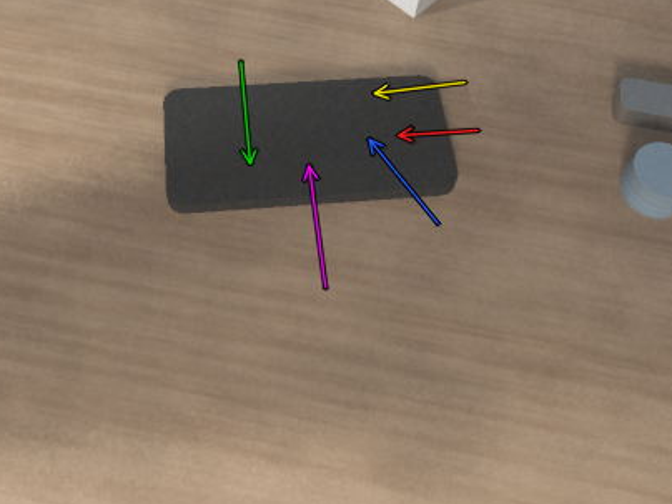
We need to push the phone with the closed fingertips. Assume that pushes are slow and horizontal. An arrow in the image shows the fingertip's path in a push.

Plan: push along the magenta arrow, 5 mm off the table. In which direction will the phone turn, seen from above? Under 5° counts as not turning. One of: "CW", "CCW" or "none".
none
